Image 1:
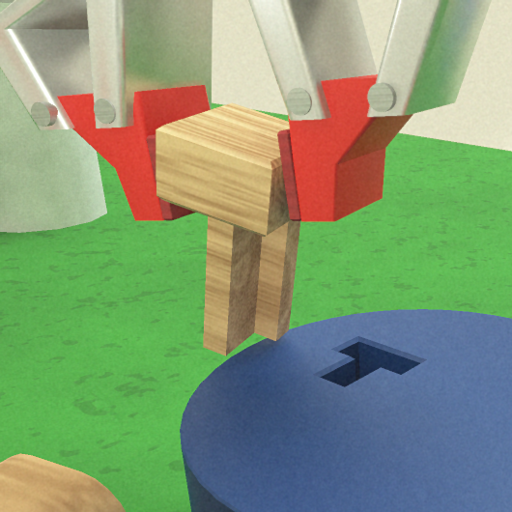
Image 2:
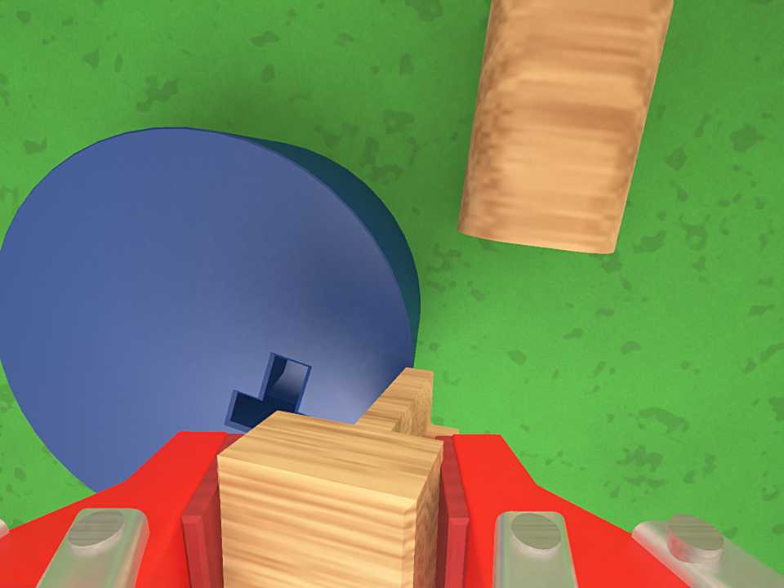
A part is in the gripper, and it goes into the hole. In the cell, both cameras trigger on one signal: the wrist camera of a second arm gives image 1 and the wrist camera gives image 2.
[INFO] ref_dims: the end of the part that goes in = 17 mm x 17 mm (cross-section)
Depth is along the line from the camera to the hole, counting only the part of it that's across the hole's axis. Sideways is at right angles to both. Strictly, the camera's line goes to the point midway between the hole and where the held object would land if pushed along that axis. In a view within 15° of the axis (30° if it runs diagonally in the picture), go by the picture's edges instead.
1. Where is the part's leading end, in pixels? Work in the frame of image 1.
[236, 334]

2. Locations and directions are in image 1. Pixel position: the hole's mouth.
[361, 363]

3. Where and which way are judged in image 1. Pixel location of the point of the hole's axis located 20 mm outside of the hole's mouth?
[358, 277]

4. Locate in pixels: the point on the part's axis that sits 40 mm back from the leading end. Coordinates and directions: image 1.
[247, 167]

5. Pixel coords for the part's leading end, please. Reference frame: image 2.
[417, 409]

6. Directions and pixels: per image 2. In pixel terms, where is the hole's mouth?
[279, 400]

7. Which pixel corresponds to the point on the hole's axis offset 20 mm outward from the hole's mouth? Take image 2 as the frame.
[242, 453]

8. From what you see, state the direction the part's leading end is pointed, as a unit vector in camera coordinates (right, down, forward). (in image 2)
[0.31, -0.17, 0.94]

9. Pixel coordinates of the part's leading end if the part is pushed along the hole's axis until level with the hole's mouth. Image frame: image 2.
[418, 402]

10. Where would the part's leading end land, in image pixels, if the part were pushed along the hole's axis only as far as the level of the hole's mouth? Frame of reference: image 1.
[237, 345]

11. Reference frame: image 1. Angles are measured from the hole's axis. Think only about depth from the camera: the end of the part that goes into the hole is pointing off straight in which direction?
Away from the camera

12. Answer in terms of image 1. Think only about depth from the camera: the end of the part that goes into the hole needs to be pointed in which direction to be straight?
Toward the camera

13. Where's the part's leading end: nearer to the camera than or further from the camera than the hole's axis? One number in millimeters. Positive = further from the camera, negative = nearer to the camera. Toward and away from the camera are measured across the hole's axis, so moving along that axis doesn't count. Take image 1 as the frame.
13.9

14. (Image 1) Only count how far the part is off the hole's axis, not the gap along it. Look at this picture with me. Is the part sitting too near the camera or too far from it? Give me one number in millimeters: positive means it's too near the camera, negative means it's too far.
-13.9 mm

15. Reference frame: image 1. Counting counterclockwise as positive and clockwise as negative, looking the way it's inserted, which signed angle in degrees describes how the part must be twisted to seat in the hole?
-18°

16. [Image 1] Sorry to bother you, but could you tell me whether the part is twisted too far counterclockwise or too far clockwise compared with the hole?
Counterclockwise

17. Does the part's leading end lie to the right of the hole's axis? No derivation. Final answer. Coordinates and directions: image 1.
no

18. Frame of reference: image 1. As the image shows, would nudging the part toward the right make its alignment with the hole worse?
No

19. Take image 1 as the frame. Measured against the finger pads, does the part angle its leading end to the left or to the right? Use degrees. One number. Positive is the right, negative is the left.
-19

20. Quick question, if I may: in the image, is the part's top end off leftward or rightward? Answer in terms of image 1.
It is off 9° rightward.
